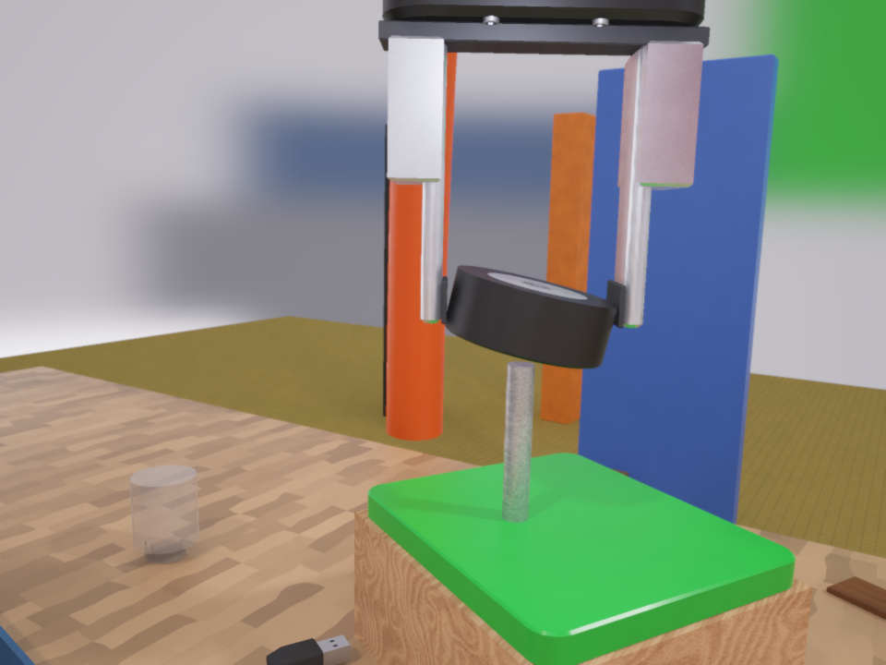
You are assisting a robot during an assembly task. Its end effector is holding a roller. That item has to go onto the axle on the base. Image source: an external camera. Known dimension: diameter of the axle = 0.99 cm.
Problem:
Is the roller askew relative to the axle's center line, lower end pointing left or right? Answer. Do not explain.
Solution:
left
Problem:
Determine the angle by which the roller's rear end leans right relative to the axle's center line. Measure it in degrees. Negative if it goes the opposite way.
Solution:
12
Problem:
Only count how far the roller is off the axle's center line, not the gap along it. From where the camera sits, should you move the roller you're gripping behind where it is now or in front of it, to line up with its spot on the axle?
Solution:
Behind
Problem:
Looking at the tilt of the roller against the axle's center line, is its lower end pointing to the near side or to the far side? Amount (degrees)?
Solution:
0°
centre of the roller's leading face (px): (521, 343)
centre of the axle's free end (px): (521, 364)
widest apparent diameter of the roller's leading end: 162 px
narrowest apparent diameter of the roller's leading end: 27 px
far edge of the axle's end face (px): (521, 361)
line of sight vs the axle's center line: 79°
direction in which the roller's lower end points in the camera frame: [-0.23, 0.96, 0.19]
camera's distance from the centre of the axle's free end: 26.5 cm
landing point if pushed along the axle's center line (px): (521, 367)
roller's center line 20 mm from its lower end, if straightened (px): (524, 286)
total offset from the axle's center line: 6 mm
